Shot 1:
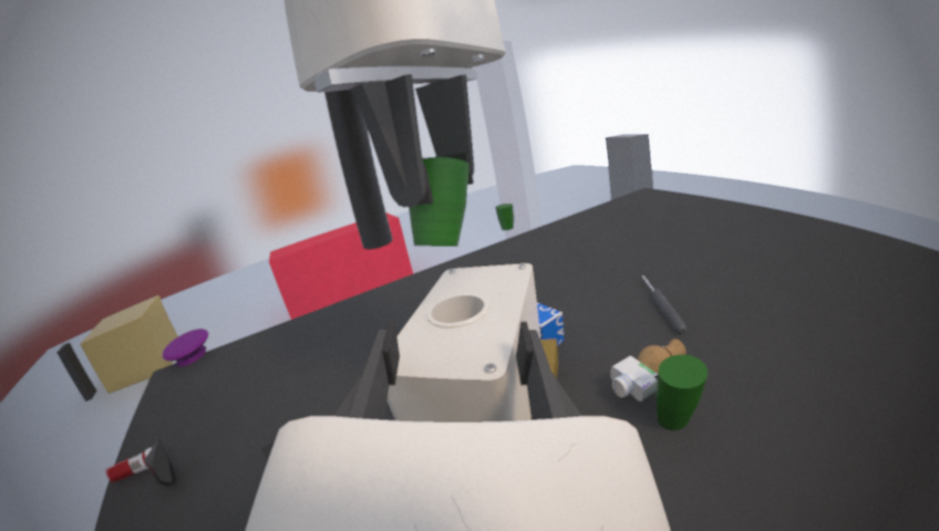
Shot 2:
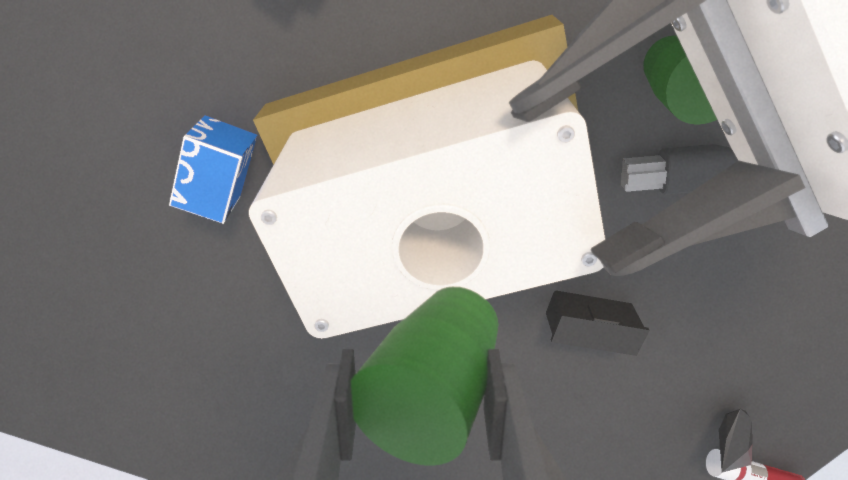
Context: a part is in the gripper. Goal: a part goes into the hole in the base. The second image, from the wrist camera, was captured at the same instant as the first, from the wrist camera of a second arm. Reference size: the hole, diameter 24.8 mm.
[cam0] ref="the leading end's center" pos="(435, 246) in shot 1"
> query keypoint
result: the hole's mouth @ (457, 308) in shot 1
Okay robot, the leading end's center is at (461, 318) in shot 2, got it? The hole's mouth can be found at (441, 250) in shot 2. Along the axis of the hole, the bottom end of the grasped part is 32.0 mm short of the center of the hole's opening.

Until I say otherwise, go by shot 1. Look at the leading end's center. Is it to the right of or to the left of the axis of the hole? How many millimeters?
3.0 mm left
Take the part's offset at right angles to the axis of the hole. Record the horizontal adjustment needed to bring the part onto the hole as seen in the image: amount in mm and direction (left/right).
3.0 mm right
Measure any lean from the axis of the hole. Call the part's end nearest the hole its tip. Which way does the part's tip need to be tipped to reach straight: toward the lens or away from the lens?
Away from the lens, by 17°.
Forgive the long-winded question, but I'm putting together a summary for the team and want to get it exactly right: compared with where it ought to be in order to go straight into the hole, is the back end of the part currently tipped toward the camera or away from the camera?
Away
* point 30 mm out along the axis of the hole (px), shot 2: (444, 312)
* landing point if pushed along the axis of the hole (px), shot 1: (451, 312)
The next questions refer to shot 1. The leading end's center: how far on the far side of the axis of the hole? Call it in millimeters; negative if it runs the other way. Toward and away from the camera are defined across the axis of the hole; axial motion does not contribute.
-2.9
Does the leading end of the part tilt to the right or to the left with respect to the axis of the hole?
left
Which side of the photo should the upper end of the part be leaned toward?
The left.
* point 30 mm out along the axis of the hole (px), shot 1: (443, 247)
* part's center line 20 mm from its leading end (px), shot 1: (437, 198)
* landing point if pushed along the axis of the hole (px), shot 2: (455, 251)
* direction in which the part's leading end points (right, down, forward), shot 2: [0.38, -0.47, 0.80]
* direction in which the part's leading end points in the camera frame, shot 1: [-0.03, 1.00, 0.04]
